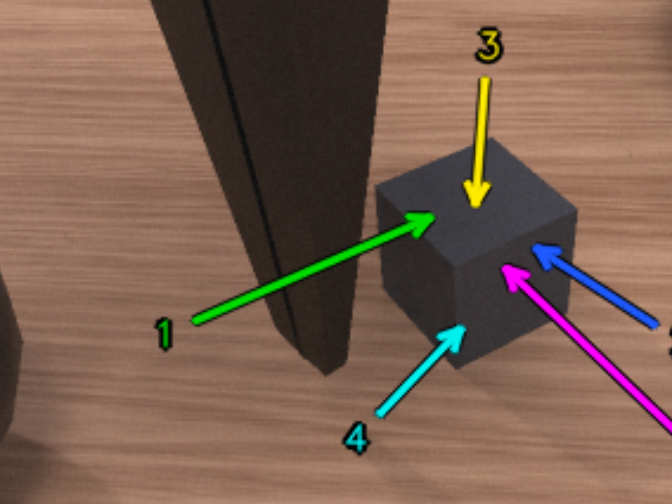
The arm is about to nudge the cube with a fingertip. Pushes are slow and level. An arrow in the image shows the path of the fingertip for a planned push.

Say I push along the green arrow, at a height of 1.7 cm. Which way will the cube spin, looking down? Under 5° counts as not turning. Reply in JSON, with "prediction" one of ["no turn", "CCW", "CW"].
{"prediction": "CW"}
